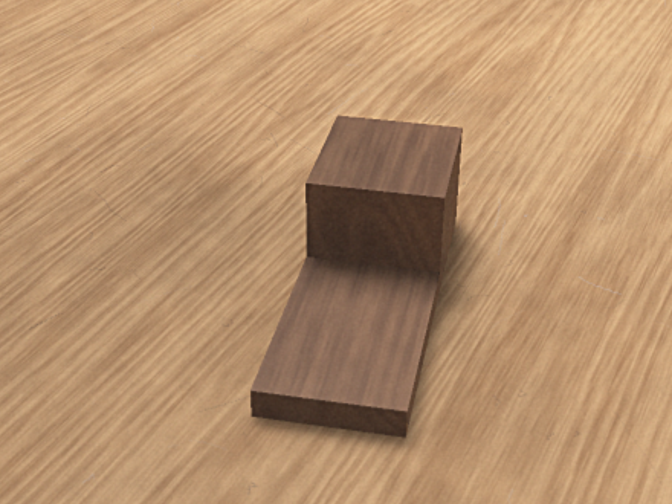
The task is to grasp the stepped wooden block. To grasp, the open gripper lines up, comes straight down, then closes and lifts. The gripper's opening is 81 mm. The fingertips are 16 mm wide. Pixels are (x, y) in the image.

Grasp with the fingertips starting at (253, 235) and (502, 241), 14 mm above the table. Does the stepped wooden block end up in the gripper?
Yes.
